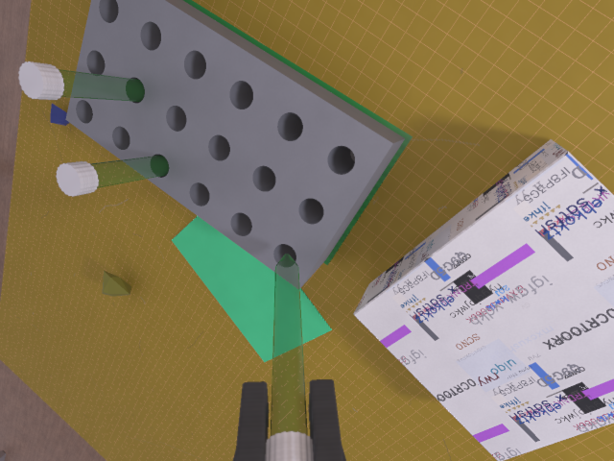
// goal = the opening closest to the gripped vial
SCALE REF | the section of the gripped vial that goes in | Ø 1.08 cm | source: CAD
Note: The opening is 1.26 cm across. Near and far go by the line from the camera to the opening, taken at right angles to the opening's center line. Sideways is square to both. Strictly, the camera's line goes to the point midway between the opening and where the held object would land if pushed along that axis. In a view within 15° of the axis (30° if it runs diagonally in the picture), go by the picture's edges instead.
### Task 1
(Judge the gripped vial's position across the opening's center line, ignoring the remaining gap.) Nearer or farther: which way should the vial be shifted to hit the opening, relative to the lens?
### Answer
Farther
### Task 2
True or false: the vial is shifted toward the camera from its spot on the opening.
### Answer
True
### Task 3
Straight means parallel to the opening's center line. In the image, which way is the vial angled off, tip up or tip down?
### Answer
Tip up
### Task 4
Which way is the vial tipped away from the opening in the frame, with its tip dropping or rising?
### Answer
rising
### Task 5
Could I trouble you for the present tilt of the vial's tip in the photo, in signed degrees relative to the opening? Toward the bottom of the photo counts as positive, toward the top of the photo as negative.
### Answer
-29°
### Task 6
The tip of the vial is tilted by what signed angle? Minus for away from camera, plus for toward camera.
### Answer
-5°
